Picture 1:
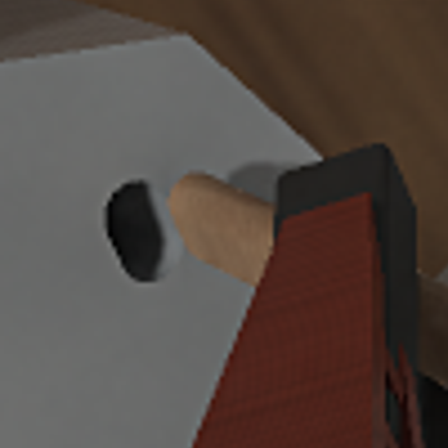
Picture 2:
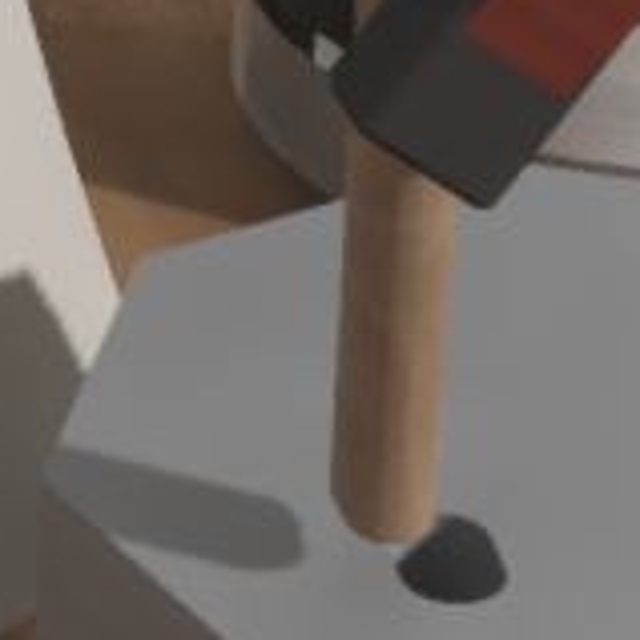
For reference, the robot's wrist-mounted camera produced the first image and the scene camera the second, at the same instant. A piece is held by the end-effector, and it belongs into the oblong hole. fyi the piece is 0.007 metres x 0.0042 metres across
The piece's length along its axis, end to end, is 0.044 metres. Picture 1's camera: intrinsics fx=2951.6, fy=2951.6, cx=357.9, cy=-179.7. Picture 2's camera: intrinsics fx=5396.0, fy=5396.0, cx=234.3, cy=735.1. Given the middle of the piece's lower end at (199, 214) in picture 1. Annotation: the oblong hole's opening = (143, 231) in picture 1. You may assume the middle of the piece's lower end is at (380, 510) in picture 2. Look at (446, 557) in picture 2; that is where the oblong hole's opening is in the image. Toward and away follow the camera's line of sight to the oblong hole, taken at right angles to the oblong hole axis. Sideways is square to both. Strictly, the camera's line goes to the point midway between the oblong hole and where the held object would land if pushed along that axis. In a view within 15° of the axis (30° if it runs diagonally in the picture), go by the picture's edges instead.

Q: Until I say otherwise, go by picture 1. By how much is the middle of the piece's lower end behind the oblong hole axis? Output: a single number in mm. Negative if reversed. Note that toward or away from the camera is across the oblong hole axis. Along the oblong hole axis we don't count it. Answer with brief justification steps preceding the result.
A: Picture 1: tip at (199, 214), oblong hole at (143, 231)
Picture 2: tip at (380, 510), oblong hole at (446, 557)
Let g be the gap along the axis, d the offset away from picture 1's camera, and s the offset downward in picture 1
s ≈ -2.7 mm
In picture 1 it looks 3.2 mm out along the axis: 0.49 g + 0.87 d + 0.01 s = 3.2
In picture 2 it looks 1.9 mm out along the axis: 0.84 g + 0.32 d + 0.44 s = 1.9
Solving: g = 2.9 mm, d = 2.1 mm
So: 2.1
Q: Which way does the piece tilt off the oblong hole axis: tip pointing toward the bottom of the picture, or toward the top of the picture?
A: Up
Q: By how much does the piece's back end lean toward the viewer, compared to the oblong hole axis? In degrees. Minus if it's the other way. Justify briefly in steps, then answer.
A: Tip at (199, 214)
30 mm back along its center line: (426, 325)
If it were straight, that would be at (419, 304)
The difference has a component of 15.5 px away from the viewer
At about 12.86 px/mm, that's 15.5 / 12.86 = 1.2 mm
Its back end leans asin(1.2 / 30) = 2° that way, so its tip points toward the viewer
So: -2
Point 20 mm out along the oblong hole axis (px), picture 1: (278, 290)
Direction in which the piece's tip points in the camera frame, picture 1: [-0.53, -0.12, 0.84]
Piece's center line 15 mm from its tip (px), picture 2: (398, 223)
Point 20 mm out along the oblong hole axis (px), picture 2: (477, 186)
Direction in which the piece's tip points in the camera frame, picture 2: [-0.04, 0.85, 0.53]
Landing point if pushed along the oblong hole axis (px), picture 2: (376, 562)
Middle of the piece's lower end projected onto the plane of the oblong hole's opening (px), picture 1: (180, 207)
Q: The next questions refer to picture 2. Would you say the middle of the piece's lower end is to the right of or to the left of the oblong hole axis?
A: Left
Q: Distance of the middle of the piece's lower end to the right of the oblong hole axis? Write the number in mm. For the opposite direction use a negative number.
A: -3.3
